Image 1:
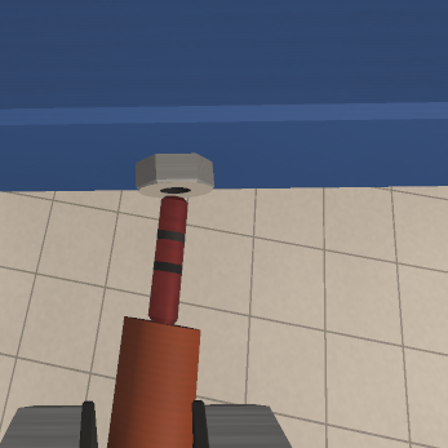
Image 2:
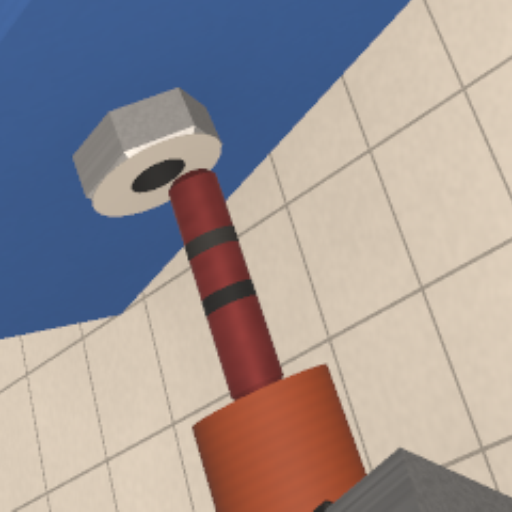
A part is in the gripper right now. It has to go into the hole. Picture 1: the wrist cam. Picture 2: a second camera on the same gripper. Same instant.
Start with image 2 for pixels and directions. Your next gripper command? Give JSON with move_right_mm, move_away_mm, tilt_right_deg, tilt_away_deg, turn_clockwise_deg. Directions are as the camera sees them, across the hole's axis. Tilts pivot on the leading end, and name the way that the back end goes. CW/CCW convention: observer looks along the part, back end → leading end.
{"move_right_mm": -1.9, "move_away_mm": -1.7, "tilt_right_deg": 5, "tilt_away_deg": -8, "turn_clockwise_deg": 0}
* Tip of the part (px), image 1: [175, 197]
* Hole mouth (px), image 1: [175, 190]
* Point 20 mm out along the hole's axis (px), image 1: [185, 386]
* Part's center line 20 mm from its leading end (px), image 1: [155, 385]
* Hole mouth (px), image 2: [158, 175]
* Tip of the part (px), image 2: [189, 176]
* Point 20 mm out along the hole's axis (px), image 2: [284, 495]
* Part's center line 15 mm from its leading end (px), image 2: [266, 413]
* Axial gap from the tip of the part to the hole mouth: 0.000 m
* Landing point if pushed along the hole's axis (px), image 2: [188, 171]
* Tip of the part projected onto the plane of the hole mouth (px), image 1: [174, 194]
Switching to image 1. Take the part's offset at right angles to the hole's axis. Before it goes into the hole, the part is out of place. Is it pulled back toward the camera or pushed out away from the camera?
Pushed out
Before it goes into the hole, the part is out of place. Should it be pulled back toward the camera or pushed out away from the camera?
Pulled back
